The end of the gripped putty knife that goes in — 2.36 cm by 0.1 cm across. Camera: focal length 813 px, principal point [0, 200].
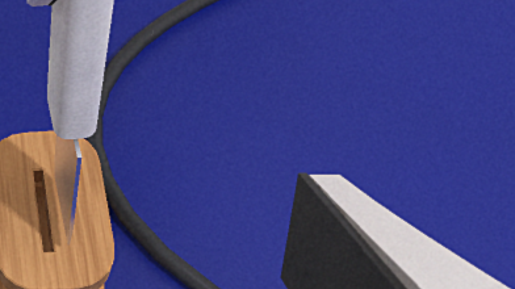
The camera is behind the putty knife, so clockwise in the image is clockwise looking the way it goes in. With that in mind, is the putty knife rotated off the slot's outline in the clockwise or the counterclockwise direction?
It's rotated off in the counterclockwise direction.

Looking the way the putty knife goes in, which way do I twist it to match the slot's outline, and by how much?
Clockwise, 2°

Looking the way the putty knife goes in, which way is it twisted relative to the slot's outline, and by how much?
Counterclockwise, 2°

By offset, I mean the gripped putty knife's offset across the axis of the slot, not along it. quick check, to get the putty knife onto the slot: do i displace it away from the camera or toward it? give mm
away from the camera, 1.3 mm

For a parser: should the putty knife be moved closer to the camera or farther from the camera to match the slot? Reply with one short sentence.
It should be moved farther from the camera.

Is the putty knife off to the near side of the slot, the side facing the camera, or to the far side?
near

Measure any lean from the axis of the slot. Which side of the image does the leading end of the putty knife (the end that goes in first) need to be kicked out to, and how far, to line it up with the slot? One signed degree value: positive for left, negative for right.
2°

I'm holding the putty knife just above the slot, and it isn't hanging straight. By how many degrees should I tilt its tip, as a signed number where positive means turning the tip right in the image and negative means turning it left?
-2°

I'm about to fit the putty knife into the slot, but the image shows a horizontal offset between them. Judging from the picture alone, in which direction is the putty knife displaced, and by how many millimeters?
Right, 5.0 mm.

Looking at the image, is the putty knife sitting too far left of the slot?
No

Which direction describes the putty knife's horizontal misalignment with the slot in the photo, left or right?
Right

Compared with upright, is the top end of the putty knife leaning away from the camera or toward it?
away

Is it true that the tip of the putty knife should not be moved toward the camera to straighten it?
Yes
